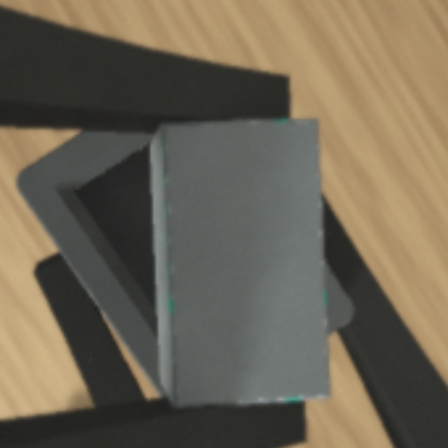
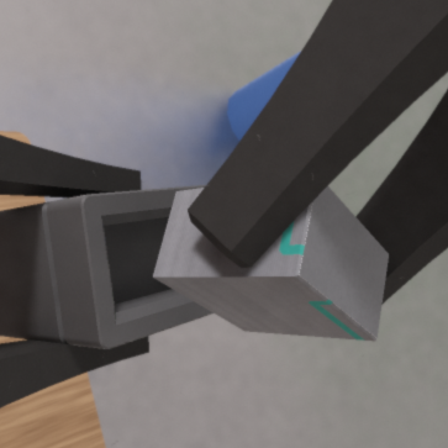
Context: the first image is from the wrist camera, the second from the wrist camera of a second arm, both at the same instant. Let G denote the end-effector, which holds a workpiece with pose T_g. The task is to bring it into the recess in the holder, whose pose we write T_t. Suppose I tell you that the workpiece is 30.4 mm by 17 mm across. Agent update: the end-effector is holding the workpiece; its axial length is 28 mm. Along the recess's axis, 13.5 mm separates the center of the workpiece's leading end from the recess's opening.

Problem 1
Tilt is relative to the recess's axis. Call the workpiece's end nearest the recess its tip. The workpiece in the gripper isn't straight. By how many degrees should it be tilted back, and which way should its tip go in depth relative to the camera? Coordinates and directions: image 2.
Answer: 2°, tip away from the camera
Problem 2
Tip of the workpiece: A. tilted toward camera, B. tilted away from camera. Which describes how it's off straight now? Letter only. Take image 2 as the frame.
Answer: A
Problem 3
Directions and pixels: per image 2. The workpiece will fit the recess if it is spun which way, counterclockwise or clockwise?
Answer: counterclockwise
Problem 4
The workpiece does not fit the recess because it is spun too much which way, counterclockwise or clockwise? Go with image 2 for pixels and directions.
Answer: clockwise
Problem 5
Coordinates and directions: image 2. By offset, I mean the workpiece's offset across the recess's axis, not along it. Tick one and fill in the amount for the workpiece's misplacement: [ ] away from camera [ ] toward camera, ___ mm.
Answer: Toward camera, 2 mm
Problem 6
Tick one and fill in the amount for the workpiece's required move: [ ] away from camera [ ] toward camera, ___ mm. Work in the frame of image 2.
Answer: Away from camera, 2 mm
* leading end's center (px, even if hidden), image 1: (220, 260)
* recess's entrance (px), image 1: (189, 248)
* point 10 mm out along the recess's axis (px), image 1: (195, 250)
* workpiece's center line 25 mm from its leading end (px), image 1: (243, 261)
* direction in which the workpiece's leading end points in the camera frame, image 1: [-0.16, 0.02, 0.99]
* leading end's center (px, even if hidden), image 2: (211, 266)
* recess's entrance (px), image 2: (169, 258)
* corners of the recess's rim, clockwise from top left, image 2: (110, 224), (209, 211), (218, 285), (121, 313)
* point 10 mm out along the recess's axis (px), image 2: (204, 256)
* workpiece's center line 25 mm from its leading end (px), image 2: (330, 263)
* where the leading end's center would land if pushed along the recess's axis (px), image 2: (162, 267)
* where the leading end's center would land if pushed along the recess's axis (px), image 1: (210, 256)
